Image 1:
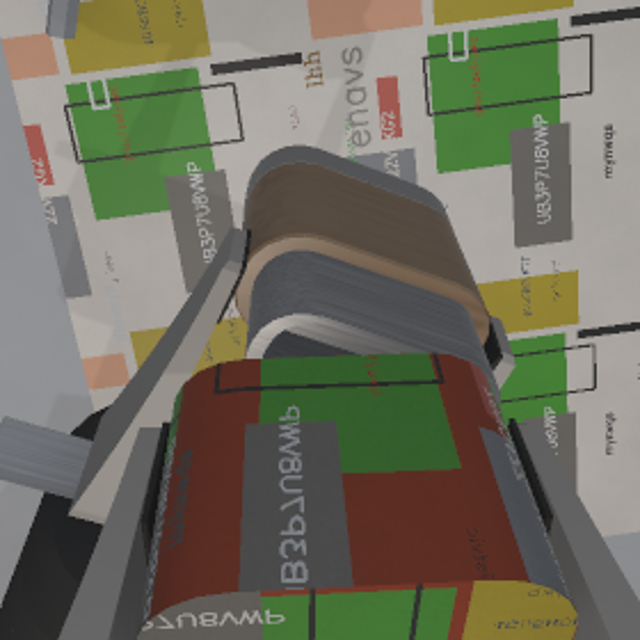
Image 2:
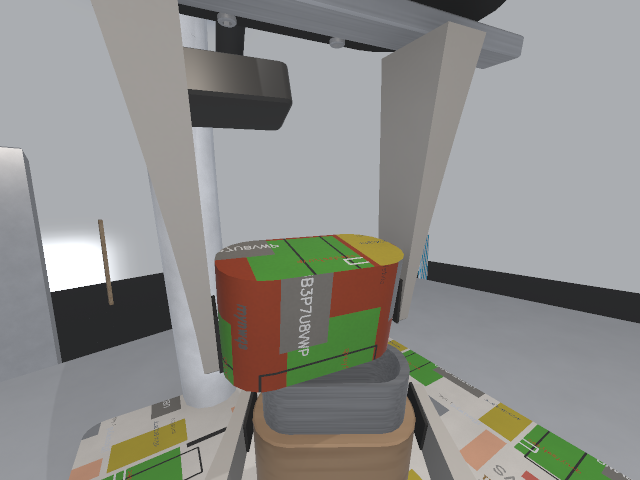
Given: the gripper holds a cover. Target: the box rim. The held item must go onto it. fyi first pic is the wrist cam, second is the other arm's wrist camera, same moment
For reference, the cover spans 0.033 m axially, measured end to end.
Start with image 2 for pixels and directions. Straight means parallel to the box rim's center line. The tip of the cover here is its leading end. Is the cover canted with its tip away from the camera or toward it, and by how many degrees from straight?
Tip away from the camera, 3°
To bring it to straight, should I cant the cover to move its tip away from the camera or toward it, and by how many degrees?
Tip toward the camera, 3°
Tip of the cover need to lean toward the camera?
Yes
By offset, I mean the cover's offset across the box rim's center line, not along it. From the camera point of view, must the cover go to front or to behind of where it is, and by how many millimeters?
To behind, 1.3 mm
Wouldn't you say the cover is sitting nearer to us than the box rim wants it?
Yes
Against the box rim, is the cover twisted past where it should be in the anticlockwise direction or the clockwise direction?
anticlockwise
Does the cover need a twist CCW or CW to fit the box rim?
It needs a 23° twist CW.
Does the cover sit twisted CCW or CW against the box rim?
It sits twisted 23° CCW.
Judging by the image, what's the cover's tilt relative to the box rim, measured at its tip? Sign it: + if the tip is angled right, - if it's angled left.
-3°
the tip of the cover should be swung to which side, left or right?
right
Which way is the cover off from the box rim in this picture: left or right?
left
